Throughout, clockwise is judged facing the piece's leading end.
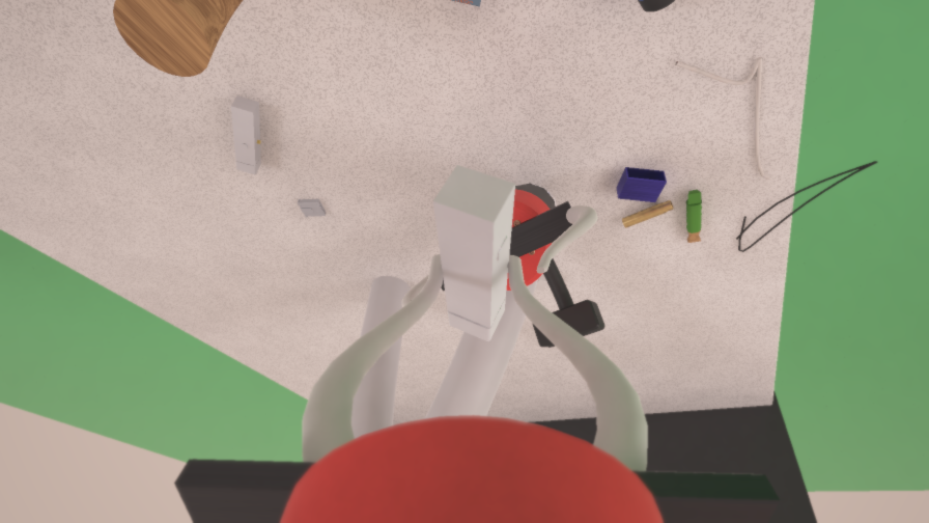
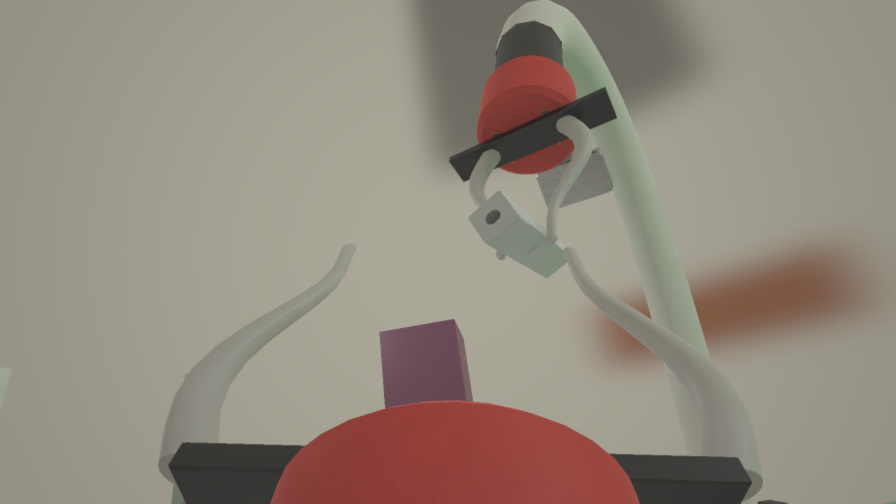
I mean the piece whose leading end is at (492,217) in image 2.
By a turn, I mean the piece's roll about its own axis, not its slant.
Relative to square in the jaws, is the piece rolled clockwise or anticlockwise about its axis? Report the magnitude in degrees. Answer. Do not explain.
Anticlockwise, 24 degrees
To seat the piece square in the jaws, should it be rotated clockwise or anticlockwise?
Clockwise
